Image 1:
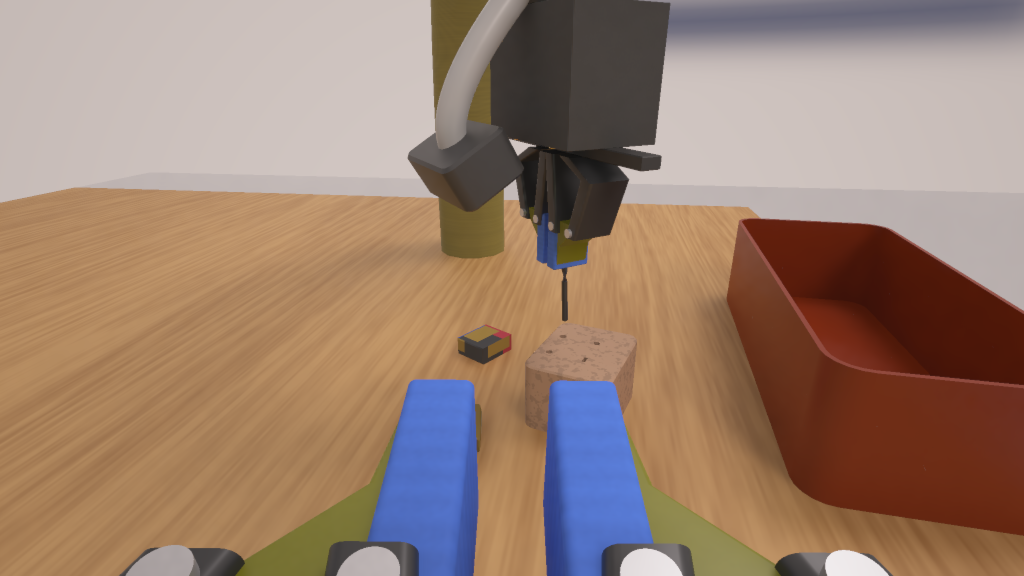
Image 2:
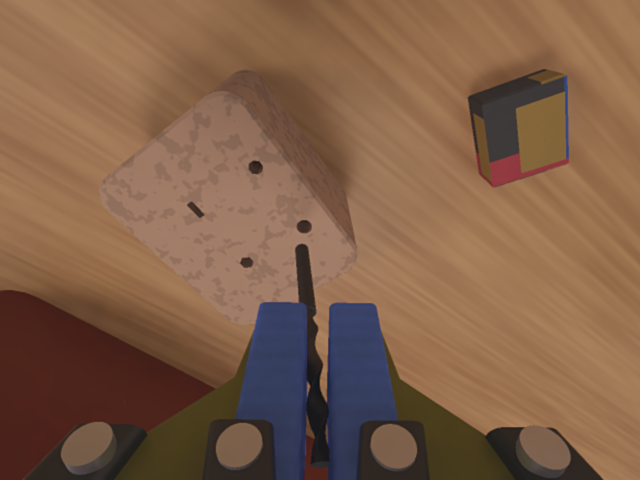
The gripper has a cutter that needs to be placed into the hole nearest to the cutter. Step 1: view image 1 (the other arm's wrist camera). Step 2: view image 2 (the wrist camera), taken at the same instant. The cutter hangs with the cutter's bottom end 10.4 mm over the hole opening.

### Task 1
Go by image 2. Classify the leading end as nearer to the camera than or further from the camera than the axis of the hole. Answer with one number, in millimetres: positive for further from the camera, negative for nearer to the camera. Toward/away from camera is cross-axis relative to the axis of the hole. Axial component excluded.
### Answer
1

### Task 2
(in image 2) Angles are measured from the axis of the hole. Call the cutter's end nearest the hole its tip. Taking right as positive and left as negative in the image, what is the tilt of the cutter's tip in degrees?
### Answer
-4°

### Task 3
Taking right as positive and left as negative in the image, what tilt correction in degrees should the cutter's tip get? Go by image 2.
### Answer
4°
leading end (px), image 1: (564, 320)
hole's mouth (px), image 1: (563, 336)
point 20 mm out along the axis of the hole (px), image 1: (564, 305)
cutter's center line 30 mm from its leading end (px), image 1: (564, 270)
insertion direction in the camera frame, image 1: [0.00, 0.93, 0.38]
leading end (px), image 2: (301, 248)
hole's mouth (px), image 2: (304, 226)
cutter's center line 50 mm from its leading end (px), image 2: (320, 440)
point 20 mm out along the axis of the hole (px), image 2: (303, 269)
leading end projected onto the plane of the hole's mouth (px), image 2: (302, 228)
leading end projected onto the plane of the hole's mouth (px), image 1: (564, 336)
